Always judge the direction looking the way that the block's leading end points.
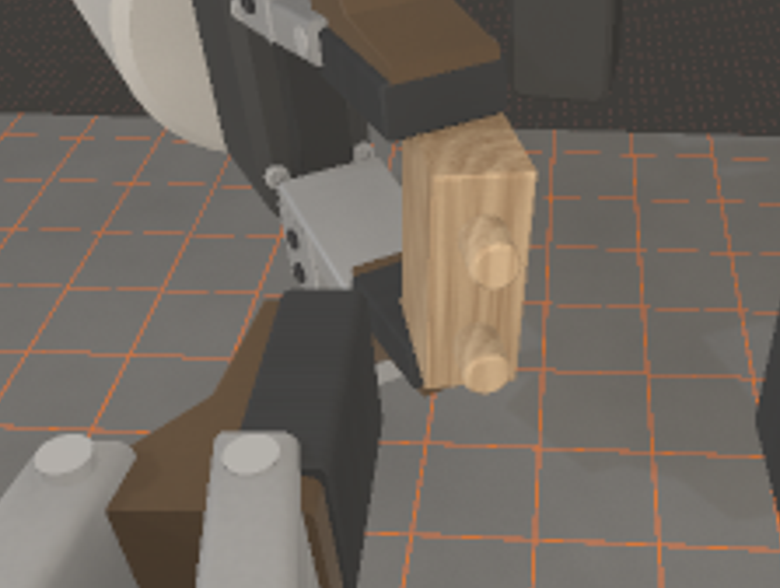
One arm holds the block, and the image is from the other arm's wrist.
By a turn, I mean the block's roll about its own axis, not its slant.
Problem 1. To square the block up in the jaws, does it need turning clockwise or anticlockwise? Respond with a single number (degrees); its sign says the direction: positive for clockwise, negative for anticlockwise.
6
